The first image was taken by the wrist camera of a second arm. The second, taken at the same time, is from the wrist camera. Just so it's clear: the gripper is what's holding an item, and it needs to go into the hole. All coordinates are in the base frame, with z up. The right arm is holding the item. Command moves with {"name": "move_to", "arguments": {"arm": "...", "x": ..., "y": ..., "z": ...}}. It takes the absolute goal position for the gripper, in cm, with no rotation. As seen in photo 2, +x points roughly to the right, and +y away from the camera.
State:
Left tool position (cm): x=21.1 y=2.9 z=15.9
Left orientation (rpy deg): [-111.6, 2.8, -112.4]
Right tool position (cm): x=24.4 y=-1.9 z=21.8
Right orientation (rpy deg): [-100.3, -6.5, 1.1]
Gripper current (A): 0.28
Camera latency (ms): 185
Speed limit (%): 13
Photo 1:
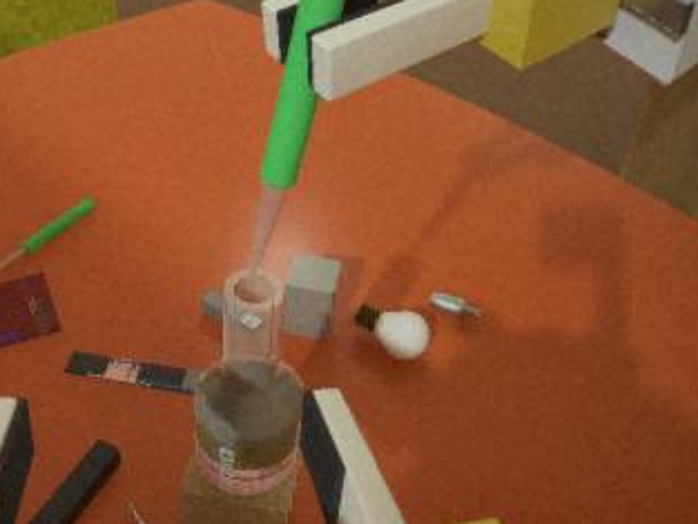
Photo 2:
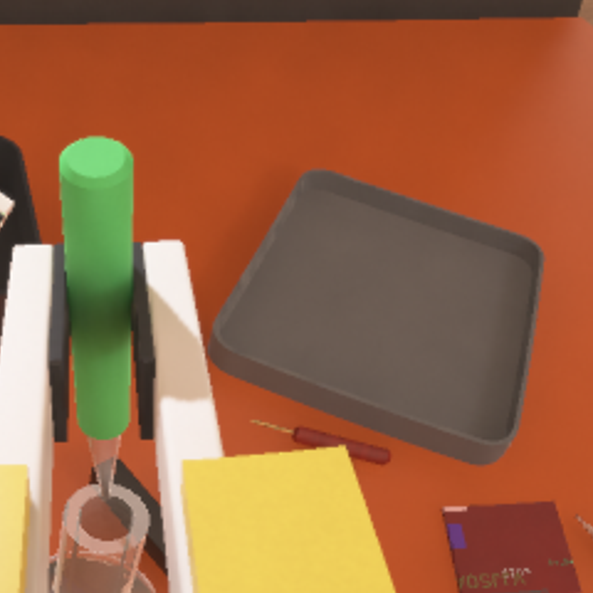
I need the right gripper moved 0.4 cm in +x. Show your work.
Now at x=24.4 y=-1.9 z=21.8
Move by x=0.4 y=0.0 z=0.0
x: 24.4 + 0.4 = 24.8
y: -1.9 + 0.0 = -1.9
z: 21.8 + 0.0 = 21.8
Final answer: {"name": "move_to", "arguments": {"arm": "right", "x": 24.8, "y": -1.9, "z": 21.8}}

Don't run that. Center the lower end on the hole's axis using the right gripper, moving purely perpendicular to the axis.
{"name": "move_to", "arguments": {"arm": "right", "x": 24.5, "y": -2.1, "z": 21.8}}
